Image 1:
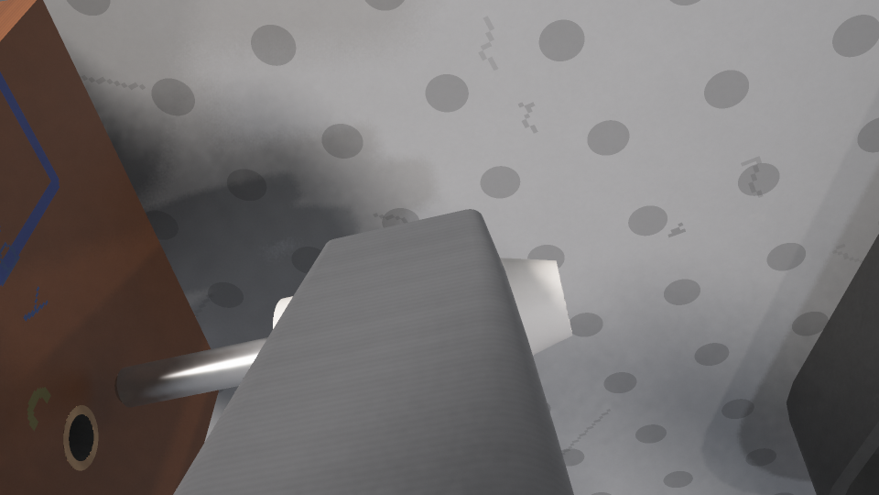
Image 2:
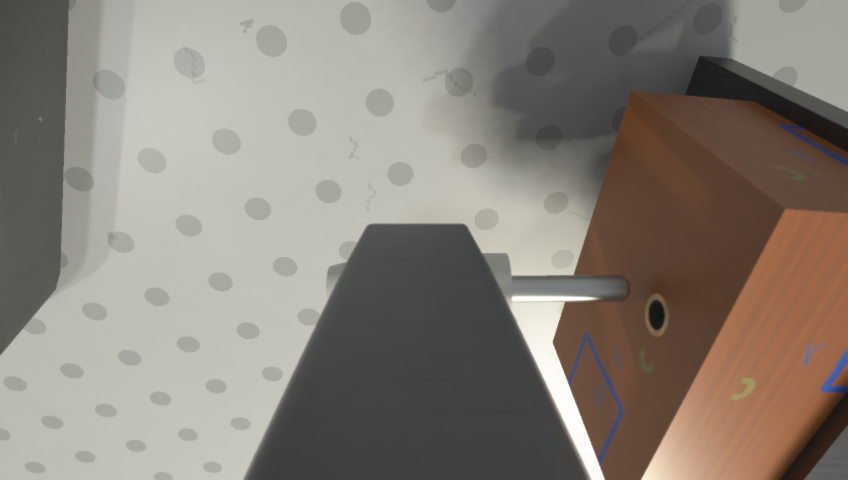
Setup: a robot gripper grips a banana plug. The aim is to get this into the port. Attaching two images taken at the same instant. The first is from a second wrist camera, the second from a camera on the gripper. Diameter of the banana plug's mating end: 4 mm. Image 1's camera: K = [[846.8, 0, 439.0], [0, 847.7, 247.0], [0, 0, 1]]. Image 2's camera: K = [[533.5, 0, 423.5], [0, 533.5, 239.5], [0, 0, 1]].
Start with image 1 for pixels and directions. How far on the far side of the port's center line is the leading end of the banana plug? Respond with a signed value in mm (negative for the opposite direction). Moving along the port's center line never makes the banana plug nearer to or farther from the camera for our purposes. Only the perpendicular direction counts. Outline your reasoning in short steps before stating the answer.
Image 1: leading end at [122, 388], port at [81, 437]
Image 2: leading end at [626, 288], port at [656, 315]
Let g be the gap along the axis, d the offset away from image 1's camera, and s the offset downward in image 1
s ≈ -4.3 mm
In image 1 it looks 3.8 mm out along the axis: 0.87 g + 0.5 d + 0.01 s = 3.8
In image 2 it looks -3.8 mm across the axis (down is positive): -1.0 d - 0.02 s = -3.8
Solving: g = 2.2 mm, d = 3.9 mm
Answer: 3.9
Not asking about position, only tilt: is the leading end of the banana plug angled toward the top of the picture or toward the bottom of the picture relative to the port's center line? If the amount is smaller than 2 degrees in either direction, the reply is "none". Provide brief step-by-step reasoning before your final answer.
Leading end at [122, 388]
30 mm back along its center line: [415, 328]
If it were straight, that would be at [422, 362]
The difference has a component of 33.4 px toward the top of the picture
At about 10.69 px/mm, that's 33.4 / 10.69 = 3.1 mm
Its rear end leans asin(3.1 / 30) = 6° that way, so its leading end points toward the bottom of the picture
Answer: down
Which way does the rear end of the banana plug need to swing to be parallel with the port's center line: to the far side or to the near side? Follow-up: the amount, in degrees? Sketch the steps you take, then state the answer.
Leading end at [122, 388]
30 mm back along its center line: [415, 328]
If it were straight, that would be at [422, 362]
The difference has a component of 2.2 px to the near side
At about 1.65 px/mm, that's 2.2 / 1.65 = 1.3 mm
Its rear end leans asin(1.3 / 30) = 2° that way, so its leading end points to the far side
Answer: far side, 2 degrees
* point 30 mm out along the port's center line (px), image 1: [395, 411]
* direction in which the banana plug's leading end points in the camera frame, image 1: [-0.97, 0.21, 0.14]
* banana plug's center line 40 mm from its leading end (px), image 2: [357, 289]
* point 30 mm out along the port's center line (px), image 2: [445, 306]
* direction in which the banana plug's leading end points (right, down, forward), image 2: [1.00, 0.00, 0.01]
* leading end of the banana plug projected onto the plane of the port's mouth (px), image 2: [640, 289]
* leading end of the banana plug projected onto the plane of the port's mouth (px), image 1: [101, 390]
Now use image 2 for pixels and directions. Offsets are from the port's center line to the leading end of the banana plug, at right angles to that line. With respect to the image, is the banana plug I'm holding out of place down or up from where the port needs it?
up
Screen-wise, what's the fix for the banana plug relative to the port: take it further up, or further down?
Take it further down on the screen.
